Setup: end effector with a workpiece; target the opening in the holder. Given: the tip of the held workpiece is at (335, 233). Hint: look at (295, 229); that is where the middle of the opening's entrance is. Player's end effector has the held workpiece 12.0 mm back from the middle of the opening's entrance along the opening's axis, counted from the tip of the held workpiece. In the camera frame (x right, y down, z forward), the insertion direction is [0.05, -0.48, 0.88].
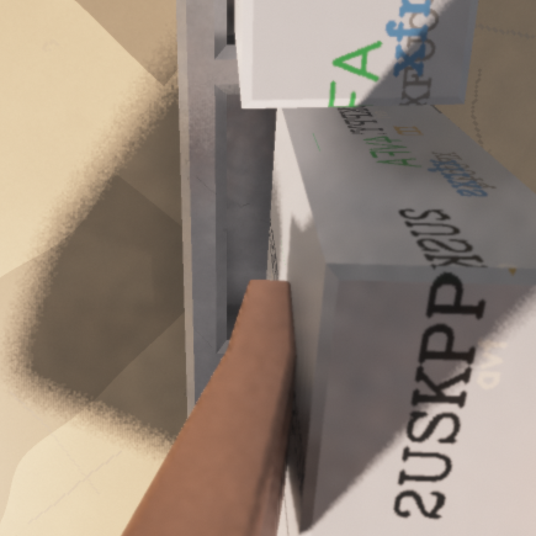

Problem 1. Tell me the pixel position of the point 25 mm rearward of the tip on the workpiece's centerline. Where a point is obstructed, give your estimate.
(356, 293)

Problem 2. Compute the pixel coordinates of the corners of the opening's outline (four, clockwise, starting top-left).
(226, 96), (376, 93), (354, 344), (226, 344)

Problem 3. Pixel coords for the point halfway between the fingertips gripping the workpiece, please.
(382, 352)

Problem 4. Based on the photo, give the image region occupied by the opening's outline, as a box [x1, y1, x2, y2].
[226, 93, 376, 344]

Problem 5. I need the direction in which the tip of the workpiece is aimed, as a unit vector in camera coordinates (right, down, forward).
[0.06, -0.47, 0.88]

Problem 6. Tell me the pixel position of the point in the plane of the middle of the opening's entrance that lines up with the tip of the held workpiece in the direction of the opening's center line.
(327, 210)

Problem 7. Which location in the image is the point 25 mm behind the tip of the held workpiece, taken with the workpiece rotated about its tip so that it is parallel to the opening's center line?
(357, 295)

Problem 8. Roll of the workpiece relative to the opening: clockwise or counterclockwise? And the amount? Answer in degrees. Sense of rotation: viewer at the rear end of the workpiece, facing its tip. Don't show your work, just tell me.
2.0° clockwise

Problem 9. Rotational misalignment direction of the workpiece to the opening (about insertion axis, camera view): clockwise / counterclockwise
clockwise

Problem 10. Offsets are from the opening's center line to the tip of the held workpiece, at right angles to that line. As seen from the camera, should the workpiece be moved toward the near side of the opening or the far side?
far

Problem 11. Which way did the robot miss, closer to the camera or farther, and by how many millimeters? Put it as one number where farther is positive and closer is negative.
-1.6 mm

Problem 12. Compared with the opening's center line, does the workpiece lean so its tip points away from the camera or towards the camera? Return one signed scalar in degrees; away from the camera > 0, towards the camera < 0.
0.6

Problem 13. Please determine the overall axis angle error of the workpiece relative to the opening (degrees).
0.7
